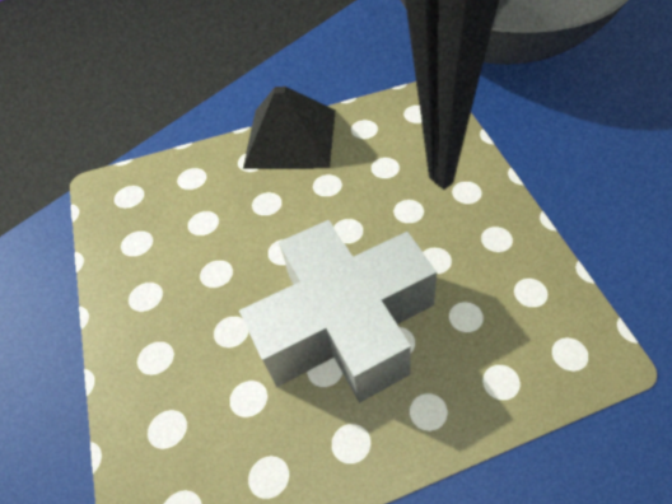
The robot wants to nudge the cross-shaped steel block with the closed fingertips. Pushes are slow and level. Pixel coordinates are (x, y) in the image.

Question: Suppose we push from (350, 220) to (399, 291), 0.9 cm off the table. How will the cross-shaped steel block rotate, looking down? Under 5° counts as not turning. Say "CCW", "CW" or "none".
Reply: CW
